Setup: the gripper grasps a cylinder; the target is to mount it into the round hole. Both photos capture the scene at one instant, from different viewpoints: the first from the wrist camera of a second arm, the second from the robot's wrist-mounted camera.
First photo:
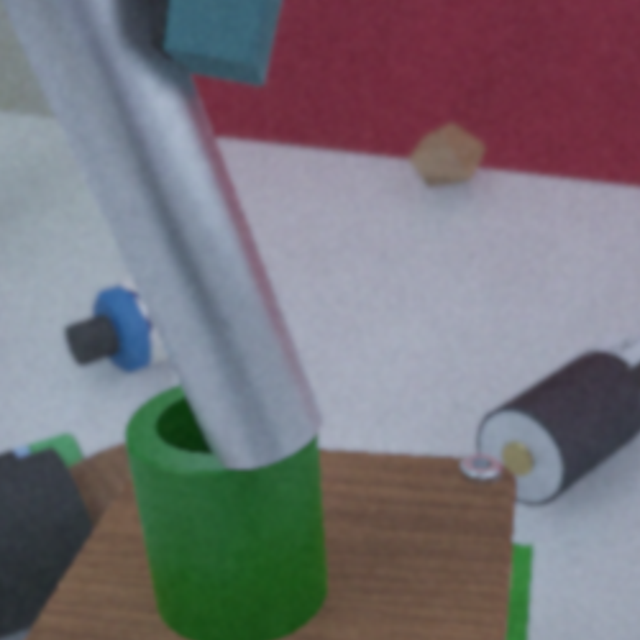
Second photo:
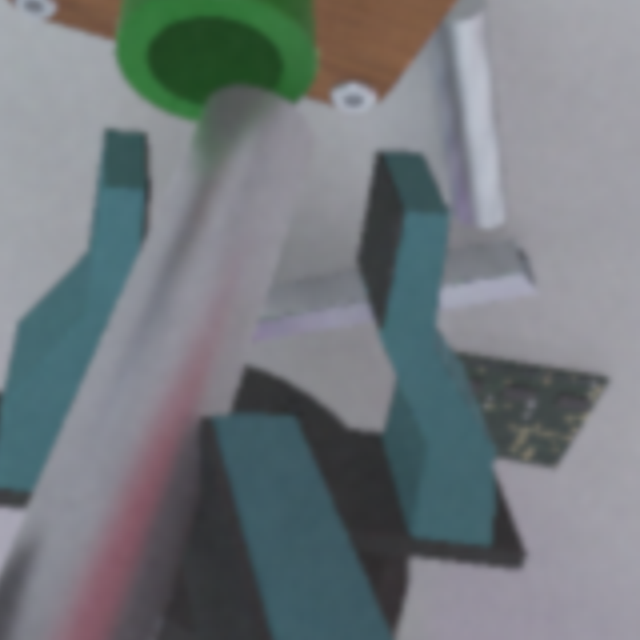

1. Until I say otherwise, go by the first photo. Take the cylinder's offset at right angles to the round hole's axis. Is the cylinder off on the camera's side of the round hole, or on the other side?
the camera's side
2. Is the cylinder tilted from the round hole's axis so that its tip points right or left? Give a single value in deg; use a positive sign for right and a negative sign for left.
16
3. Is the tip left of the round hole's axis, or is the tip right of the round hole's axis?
right
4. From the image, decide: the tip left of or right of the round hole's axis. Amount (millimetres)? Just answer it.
right, 5.3 mm
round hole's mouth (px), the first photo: (220, 419)
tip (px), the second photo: (258, 127)
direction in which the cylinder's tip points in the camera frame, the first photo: [0.33, 0.78, 0.53]
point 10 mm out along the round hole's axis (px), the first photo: (210, 343)
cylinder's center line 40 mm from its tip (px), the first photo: (115, 77)
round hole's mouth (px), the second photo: (213, 63)
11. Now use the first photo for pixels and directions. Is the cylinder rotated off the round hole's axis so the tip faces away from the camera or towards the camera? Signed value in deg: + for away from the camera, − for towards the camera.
-2
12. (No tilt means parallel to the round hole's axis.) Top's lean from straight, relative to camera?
2° away from the camera.
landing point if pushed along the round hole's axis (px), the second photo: (258, 113)
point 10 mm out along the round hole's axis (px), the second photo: (210, 132)
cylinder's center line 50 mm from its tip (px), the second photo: (94, 557)
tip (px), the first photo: (268, 434)
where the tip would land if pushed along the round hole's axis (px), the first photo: (269, 449)
